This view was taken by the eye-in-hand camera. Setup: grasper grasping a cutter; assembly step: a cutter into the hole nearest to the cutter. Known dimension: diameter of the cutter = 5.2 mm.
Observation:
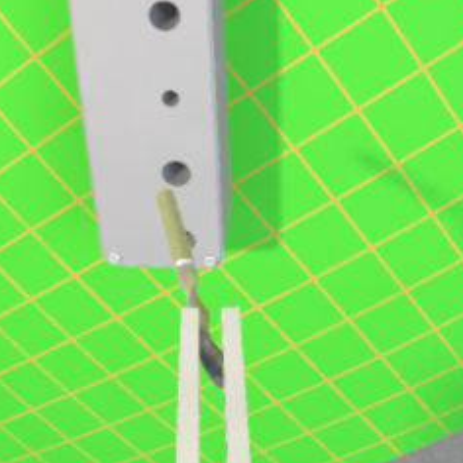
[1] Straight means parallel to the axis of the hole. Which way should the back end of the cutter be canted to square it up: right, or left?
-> It should be canted left.
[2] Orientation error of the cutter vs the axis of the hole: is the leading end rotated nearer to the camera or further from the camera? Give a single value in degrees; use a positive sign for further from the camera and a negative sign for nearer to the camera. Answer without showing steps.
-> -0.5
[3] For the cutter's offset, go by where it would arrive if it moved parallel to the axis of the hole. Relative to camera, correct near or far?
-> Far
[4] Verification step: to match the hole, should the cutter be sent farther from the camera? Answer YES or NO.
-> YES
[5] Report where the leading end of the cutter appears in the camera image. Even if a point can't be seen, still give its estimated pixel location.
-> (164, 194)
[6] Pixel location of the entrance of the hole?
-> (170, 98)
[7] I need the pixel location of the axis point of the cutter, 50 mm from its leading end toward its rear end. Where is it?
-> (203, 327)
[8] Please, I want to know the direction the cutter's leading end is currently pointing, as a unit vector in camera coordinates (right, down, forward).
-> [-0.22, -0.46, 0.86]
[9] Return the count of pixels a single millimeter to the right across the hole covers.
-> 2.8
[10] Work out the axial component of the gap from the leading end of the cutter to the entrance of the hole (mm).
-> 67.3 mm
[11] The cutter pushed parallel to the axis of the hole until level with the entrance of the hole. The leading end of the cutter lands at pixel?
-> (192, 92)
